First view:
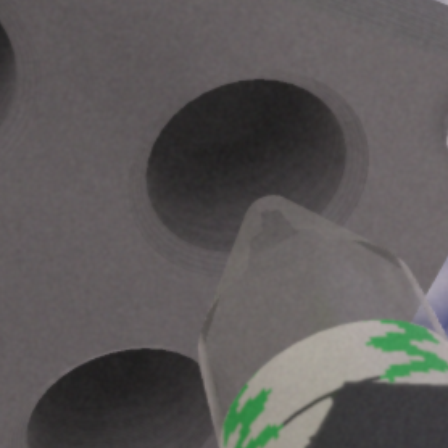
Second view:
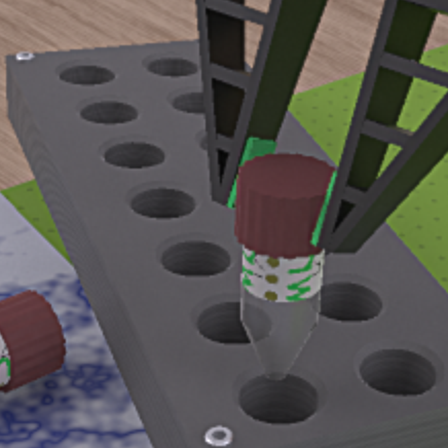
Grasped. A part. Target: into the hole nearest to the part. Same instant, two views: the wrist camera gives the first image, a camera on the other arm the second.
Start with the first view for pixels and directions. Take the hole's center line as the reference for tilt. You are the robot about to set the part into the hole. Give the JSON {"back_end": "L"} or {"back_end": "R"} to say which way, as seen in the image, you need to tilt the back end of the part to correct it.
{"back_end": "R"}
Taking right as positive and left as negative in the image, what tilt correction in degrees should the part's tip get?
-2°
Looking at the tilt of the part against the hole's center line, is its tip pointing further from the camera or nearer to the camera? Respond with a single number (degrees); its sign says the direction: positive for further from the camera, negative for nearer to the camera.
-1
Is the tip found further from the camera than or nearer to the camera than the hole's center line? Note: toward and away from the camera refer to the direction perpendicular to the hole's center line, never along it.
Further
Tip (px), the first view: (269, 215)
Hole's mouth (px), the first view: (254, 178)
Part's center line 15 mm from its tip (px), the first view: (313, 329)
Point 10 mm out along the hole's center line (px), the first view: (282, 241)
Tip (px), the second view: (275, 374)
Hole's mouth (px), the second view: (279, 392)
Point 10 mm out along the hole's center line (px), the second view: (282, 355)
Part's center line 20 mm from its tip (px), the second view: (280, 297)
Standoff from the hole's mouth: 4.3 mm
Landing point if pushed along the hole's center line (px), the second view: (274, 390)
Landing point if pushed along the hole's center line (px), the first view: (258, 190)
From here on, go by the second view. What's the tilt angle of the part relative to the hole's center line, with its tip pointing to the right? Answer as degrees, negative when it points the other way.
1
